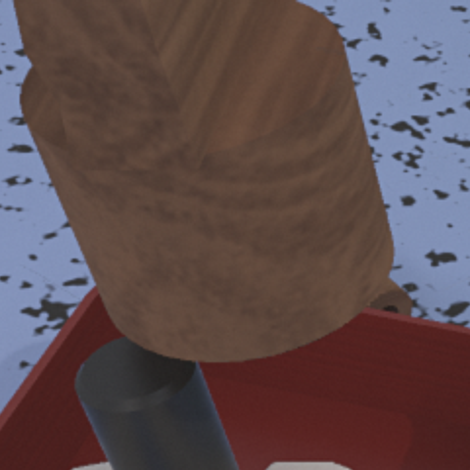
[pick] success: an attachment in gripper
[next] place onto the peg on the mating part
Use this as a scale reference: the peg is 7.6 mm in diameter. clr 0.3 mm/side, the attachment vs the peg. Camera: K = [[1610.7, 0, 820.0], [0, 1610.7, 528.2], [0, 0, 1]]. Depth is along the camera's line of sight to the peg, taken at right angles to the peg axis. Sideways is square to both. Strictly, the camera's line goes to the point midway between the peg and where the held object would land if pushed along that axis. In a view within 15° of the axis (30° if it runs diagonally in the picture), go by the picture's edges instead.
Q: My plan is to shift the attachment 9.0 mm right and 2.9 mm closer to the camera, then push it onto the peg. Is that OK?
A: Not yet. That move goes the wrong way. Move the attachment 9.0 mm left and 2.9 mm closer to the camera. Then push it straight on.
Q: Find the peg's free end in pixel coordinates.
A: [133, 366]
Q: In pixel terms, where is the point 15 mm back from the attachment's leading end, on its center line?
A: [184, 70]
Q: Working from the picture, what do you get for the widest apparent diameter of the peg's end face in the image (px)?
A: 107 px
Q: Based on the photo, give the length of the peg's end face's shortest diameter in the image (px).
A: 63 px
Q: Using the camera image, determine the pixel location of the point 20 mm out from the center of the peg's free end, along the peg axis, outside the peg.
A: [18, 94]
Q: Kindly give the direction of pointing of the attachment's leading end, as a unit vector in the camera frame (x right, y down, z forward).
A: [0.01, 0.68, 0.74]
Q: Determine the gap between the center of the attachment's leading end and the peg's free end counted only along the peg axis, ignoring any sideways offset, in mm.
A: 2.4 mm
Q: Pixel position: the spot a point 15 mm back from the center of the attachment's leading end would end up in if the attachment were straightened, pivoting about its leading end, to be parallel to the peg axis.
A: [186, 70]
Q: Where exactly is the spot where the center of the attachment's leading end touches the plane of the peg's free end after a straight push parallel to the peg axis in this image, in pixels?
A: [262, 299]
